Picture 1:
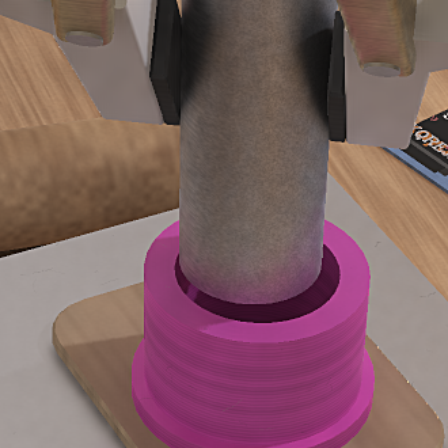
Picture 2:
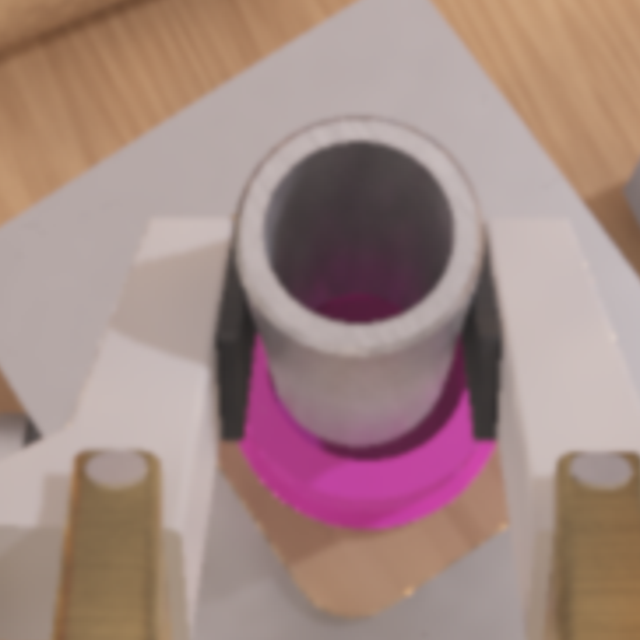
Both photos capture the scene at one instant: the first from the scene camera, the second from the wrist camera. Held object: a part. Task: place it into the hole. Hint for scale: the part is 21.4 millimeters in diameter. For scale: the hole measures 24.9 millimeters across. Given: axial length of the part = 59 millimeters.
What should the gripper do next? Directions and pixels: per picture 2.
It's lined up and straight, so guide it straight in.

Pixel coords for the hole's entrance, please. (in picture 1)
[257, 270]

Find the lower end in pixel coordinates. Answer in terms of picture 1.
[250, 259]

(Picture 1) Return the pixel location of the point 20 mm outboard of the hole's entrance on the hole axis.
[262, 161]

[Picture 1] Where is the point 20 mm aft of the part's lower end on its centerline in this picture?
[254, 149]

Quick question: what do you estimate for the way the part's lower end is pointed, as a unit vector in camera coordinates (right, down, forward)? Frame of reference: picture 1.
[-0.11, 0.72, 0.68]

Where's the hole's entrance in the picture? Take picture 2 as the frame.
[368, 361]

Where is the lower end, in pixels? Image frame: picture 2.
[358, 359]

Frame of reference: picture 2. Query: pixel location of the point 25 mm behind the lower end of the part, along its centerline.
[358, 315]

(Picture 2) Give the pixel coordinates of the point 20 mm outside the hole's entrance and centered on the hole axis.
[369, 328]

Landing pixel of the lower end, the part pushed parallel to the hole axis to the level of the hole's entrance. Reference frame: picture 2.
[358, 362]

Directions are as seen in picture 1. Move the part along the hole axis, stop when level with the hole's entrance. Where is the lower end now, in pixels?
[250, 270]
